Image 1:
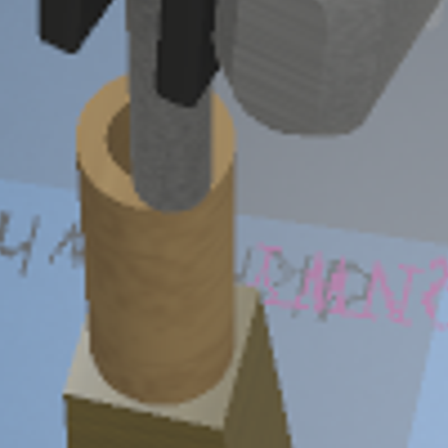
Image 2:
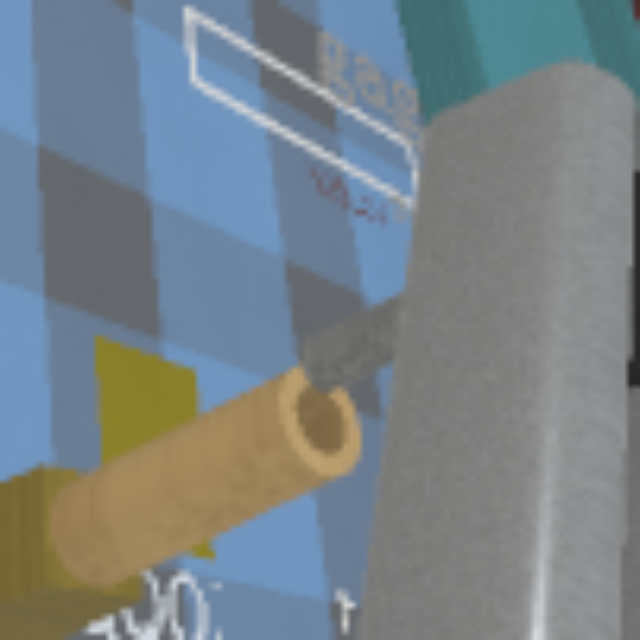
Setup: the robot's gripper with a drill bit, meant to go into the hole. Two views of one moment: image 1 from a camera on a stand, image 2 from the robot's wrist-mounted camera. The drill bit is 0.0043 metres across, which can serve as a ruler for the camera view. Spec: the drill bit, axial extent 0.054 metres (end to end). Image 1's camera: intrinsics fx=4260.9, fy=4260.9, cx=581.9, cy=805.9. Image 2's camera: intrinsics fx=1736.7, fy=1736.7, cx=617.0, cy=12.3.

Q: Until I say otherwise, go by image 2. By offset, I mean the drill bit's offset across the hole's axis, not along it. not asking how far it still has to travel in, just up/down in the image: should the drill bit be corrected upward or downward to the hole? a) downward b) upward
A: a
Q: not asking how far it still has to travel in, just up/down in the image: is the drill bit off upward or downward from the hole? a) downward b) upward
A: b
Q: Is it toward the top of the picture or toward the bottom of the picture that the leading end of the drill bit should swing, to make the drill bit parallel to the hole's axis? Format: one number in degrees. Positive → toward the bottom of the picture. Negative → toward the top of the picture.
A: +0.9
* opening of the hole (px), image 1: (155, 139)
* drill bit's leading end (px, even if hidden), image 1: (172, 181)
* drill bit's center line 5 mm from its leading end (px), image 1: (171, 133)
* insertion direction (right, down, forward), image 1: [-0.08, 0.36, 0.93]
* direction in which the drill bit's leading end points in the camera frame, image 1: [-0.08, 0.37, 0.92]
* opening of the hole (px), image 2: (321, 419)
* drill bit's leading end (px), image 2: (316, 367)
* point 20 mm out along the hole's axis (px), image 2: (537, 312)
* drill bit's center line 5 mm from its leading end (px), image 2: (367, 341)
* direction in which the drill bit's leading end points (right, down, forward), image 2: [-0.81, 0.44, 0.38]
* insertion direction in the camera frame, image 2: [-0.81, 0.46, 0.37]
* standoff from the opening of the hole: 1.5 mm
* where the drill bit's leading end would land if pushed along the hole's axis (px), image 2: (300, 375)
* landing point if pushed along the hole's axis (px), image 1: (172, 195)
